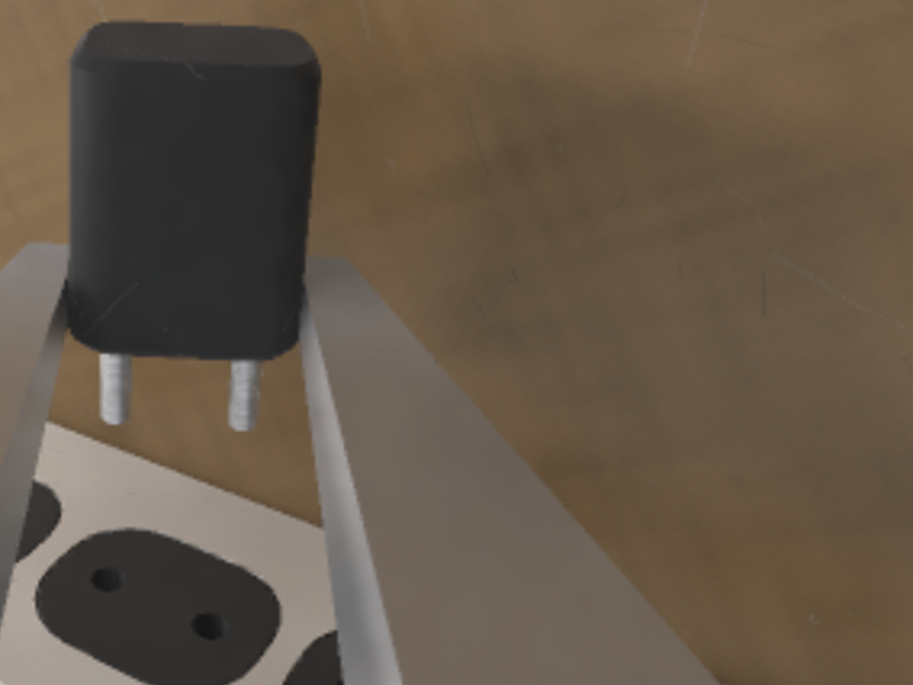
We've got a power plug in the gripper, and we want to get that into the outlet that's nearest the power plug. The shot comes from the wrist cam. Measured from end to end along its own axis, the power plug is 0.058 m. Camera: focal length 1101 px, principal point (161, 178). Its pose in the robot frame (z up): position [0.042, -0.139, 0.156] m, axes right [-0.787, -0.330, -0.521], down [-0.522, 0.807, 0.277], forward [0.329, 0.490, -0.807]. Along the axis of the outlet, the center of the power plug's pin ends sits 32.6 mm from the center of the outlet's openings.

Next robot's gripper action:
Turn the power plug 29.1° clockwise, as seen from its rear end. Shift the power plug 2.1 mm left and 1.0 mm to the near side. Then slide it straight in.
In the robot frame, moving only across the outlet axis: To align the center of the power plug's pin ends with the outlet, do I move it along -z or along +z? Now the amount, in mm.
+z, 1.9 mm
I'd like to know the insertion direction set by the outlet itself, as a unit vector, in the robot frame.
[-0.35, 0.94, 0.00]
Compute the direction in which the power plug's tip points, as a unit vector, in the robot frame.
[-0.35, 0.94, 0.00]
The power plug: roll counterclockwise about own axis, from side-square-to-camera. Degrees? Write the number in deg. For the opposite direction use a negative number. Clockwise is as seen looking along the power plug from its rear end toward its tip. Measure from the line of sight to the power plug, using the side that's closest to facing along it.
0.0
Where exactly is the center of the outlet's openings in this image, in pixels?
(157, 601)
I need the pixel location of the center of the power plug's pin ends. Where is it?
(179, 422)
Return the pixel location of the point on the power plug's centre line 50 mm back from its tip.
(193, 99)
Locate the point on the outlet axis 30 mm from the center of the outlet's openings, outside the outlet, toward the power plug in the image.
(164, 439)
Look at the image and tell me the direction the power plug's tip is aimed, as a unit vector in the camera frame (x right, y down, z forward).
[-0.03, 0.94, 0.34]
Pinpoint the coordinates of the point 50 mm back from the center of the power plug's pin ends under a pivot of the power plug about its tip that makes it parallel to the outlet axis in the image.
(193, 99)
